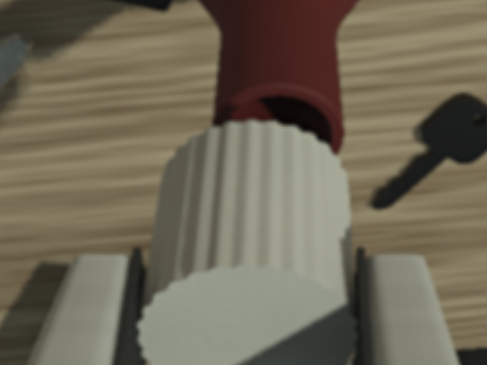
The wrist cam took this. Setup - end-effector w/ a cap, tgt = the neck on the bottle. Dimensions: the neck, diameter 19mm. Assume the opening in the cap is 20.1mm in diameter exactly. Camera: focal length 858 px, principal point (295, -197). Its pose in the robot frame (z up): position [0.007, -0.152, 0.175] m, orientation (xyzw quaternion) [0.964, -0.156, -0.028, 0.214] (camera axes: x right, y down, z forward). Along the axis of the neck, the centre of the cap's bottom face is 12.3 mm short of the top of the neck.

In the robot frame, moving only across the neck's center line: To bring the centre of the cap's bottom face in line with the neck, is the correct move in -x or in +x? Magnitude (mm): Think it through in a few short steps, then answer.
Move right ≈ 3.0 mm, along [0.94, -0.34, 0.00]
Move away from the camera ≈ 3.9 mm, along [-0.34, -0.94, 0.00]
x: 3.0 × 0.94 + 3.9 × -0.34 = 1.5 mm
Answer: +x, 1.5 mm

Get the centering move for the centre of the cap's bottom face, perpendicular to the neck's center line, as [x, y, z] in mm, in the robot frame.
[1.5, -4.6, 0.0]

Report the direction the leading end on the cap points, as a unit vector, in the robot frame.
[0.01, 0.02, -1.00]

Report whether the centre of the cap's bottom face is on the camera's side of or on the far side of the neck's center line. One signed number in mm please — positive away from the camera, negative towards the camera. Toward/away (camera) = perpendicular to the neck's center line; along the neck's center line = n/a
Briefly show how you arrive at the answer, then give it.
Leading end at (254, 189), neck at (277, 136)
Gap along the axis ≈ 12.3 mm
Pushed straight on, it lands at (257, 116)
Its miss has a component of 20.5 px towards the camera
Scale that way ≈ 5.3 px/mm
Offset = 20.5 / 5.3 = 3.9 mm
Answer: -3.9

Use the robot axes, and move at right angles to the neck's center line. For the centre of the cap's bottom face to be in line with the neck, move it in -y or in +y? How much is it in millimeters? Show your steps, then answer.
Move right ≈ 3.0 mm, along [0.94, -0.34, 0.00]
Move away from the camera ≈ 3.9 mm, along [-0.34, -0.94, 0.00]
y: 3.0 × -0.34 + 3.9 × -0.94 = -4.7 mm
Answer: -y, 4.7 mm

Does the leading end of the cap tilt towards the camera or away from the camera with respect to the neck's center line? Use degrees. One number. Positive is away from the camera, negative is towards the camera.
-1

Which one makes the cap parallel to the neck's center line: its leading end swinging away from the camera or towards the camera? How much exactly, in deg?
Away, 1°
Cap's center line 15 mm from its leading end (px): (249, 302)
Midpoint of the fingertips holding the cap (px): (250, 284)
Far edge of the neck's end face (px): (276, 184)
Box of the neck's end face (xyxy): [211, 85, 344, 184]
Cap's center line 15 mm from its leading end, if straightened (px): (250, 300)
